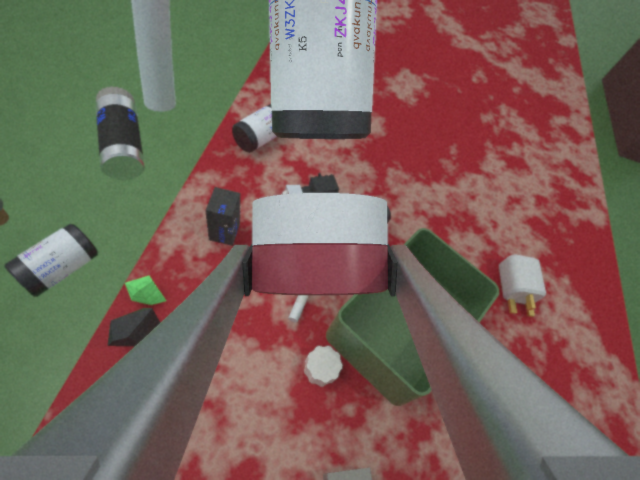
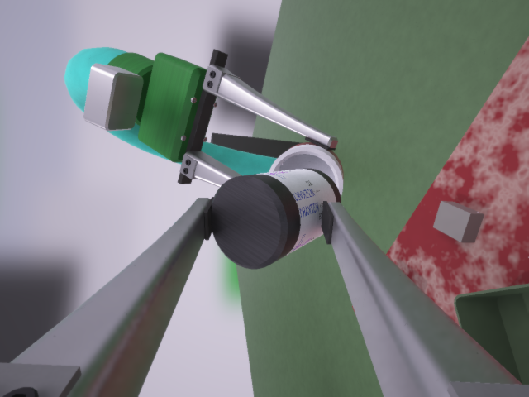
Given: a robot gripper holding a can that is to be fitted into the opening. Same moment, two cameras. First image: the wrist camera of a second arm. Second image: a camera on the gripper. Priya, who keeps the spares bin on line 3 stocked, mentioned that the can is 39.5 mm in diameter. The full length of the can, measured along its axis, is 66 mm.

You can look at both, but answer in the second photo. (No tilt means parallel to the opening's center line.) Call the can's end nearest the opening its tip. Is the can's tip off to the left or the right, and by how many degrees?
The right, 19°
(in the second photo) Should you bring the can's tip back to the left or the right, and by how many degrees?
The left, 19°
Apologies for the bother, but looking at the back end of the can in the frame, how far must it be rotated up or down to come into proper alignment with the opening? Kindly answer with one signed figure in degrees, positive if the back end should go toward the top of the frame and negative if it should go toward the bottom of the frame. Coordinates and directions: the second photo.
-6°
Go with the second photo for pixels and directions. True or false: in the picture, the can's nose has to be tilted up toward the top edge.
True
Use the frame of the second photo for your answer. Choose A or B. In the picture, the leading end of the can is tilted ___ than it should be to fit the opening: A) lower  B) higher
A
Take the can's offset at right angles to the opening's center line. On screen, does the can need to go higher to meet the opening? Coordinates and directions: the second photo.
Yes
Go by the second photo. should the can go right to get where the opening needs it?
no
